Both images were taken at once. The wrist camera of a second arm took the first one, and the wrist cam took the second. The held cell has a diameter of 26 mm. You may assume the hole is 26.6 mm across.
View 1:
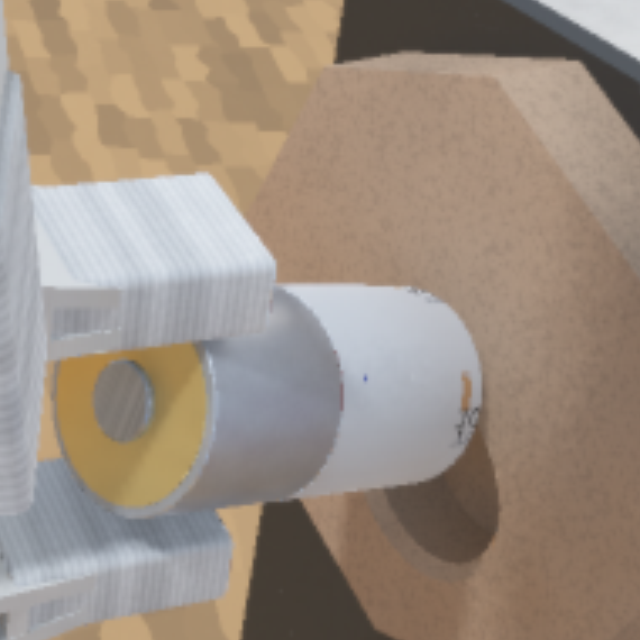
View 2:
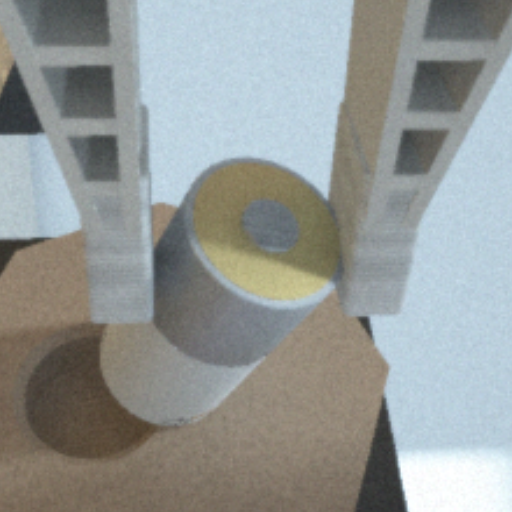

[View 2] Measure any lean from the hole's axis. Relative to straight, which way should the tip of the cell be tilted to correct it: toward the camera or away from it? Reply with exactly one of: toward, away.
toward
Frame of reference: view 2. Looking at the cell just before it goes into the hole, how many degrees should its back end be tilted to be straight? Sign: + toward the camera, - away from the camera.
-9.0°
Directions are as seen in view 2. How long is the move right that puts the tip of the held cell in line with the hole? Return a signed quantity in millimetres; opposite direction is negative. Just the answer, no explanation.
-14.3
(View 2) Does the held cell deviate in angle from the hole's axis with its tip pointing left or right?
Left
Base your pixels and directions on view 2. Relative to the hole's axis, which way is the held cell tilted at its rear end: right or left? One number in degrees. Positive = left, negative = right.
-17.7
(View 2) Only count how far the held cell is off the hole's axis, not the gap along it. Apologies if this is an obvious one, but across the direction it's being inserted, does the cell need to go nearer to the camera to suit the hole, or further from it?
nearer
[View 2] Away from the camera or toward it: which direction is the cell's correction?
Toward the camera.
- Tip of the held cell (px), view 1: [401, 384]
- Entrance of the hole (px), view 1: [423, 473]
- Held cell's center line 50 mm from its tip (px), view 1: [128, 400]
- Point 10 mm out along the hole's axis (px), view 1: [365, 493]
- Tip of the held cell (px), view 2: [165, 360]
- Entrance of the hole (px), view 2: [92, 389]
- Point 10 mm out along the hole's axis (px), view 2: [88, 362]
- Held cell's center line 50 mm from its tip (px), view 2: [268, 228]
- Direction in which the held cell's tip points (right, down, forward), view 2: [-0.34, 0.53, 0.78]
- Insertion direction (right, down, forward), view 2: [-0.02, 0.65, 0.76]
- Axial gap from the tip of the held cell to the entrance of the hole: 4.3 mm
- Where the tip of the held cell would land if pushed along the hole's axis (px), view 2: [165, 371]
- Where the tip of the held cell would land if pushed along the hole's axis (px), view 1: [426, 376]
